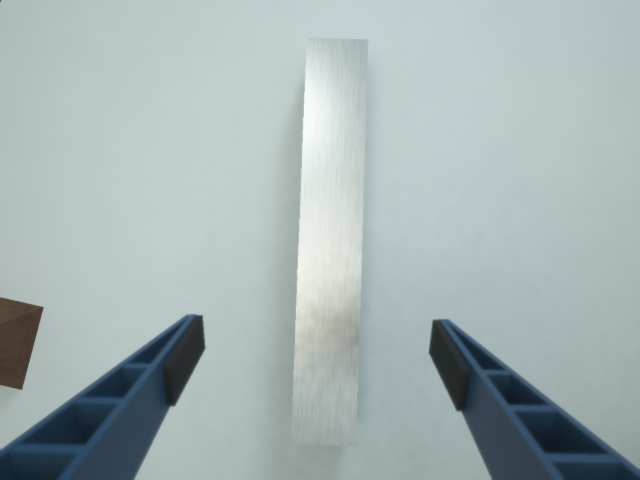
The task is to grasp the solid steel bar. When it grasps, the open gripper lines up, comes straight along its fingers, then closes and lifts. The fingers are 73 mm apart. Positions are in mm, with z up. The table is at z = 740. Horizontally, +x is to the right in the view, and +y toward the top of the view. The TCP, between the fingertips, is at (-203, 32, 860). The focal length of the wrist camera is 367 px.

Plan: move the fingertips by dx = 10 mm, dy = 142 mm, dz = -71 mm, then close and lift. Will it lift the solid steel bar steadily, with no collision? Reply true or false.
false

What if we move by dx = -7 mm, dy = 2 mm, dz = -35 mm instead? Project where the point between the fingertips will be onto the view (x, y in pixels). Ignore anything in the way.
(302, 310)

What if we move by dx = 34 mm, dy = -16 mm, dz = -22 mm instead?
(405, 365)

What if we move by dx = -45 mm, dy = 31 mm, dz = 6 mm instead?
(172, 238)

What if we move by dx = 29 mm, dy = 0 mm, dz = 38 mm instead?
(447, 368)

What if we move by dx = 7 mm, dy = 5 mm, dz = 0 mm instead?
(339, 319)

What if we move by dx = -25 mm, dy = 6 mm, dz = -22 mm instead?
(252, 306)

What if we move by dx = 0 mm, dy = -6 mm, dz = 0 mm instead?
(317, 352)

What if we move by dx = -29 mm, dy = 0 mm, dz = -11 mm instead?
(235, 327)
